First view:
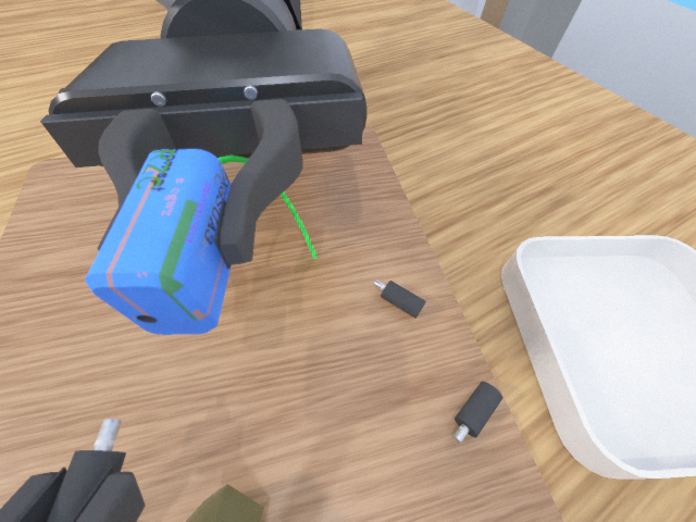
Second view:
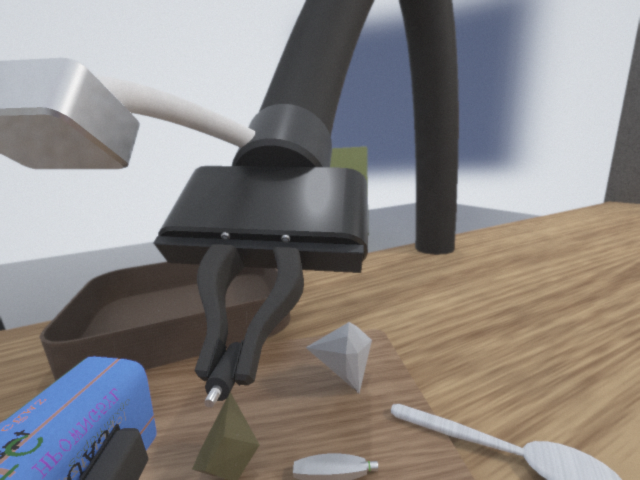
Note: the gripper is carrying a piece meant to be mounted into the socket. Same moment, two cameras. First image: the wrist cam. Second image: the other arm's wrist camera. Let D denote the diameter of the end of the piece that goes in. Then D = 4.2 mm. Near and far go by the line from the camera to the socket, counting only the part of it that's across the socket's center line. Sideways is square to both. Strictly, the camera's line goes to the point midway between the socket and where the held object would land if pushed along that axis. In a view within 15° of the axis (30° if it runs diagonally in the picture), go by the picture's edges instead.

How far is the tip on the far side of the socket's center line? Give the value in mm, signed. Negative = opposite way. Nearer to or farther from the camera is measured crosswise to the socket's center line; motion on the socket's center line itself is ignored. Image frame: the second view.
+8
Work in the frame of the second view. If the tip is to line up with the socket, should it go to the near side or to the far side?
near side
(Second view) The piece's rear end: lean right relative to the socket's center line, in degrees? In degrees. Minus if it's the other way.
-1
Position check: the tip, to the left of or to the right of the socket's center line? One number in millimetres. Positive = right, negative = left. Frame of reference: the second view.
+20
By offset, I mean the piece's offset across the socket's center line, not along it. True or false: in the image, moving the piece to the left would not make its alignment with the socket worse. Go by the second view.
True
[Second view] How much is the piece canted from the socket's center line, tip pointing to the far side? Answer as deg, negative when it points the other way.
0
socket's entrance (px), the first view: [146, 319]
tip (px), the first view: [113, 420]
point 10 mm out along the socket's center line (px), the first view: [132, 359]
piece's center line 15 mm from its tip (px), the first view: [88, 490]
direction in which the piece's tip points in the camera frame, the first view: [-0.01, -0.82, 0.57]
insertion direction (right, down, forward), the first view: [0.00, -0.83, 0.56]
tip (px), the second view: [209, 403]
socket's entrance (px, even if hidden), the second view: [138, 405]
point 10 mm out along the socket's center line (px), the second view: [158, 381]
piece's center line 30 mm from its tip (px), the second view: [237, 353]
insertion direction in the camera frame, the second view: [-0.11, 0.27, -0.96]
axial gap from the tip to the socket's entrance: 20 mm
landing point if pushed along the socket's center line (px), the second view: [180, 453]
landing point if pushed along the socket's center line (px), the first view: [140, 344]
